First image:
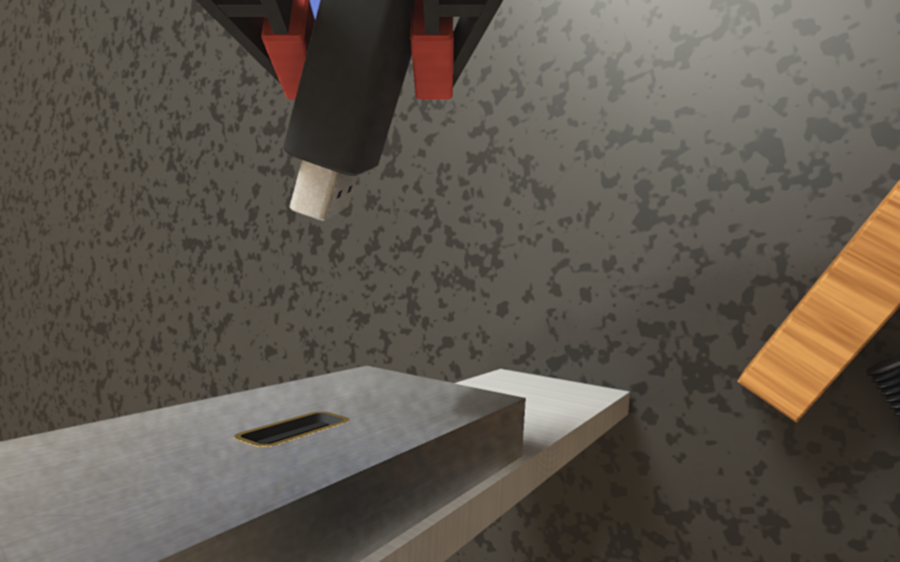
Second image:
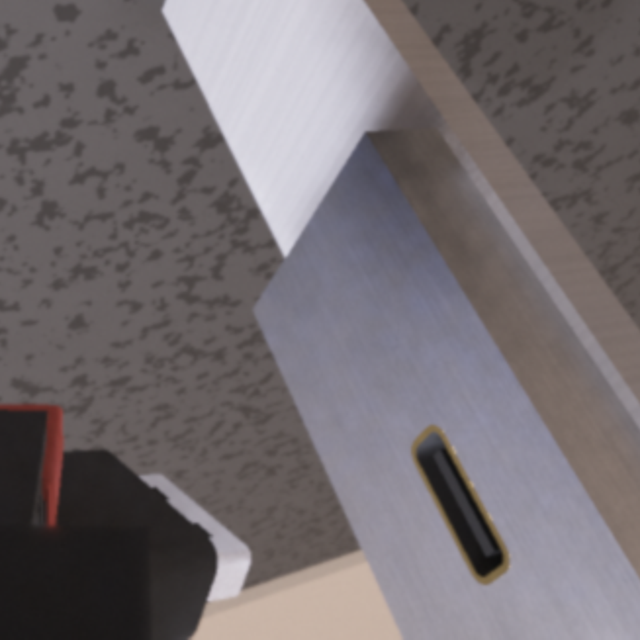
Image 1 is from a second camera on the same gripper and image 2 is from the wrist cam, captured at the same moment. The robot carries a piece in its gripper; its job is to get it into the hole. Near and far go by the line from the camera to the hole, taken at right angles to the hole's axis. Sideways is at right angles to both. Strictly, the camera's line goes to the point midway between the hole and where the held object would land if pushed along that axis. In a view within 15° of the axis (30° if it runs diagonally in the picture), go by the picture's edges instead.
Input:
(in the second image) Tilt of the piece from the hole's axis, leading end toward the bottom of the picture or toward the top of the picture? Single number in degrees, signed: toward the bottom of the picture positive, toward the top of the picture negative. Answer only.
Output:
3

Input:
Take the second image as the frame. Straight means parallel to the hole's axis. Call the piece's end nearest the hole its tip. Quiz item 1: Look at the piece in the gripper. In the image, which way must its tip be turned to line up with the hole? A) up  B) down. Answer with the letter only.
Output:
A

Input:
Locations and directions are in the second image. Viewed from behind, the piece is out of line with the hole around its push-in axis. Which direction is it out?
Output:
Counterclockwise

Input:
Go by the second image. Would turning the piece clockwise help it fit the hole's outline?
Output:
Yes.

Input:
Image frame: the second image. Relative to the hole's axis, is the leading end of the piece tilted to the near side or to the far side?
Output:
Far side

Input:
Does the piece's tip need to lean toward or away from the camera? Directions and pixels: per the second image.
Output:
It needs to lean toward the camera.

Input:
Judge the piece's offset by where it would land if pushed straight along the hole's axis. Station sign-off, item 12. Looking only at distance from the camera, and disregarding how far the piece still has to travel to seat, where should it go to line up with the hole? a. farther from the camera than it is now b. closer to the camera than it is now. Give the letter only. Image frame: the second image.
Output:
b

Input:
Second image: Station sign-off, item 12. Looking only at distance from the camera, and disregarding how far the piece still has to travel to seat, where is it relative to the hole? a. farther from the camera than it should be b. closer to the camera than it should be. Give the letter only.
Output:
a
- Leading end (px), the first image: (321, 207)
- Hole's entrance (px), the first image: (295, 427)
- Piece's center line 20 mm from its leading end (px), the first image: (353, 93)
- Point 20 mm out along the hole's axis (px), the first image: (300, 312)
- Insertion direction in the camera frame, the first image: [-0.06, 1.00, 0.05]
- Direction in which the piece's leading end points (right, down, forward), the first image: [-0.33, 0.91, 0.27]
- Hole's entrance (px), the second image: (457, 502)
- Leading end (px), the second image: (195, 532)
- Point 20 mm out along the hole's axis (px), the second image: (333, 531)
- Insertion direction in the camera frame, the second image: [0.92, -0.06, 0.39]
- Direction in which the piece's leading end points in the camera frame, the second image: [0.76, 0.15, 0.64]
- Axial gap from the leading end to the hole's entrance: 38 mm
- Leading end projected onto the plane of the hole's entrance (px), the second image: (444, 477)
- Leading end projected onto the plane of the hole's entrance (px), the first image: (311, 422)
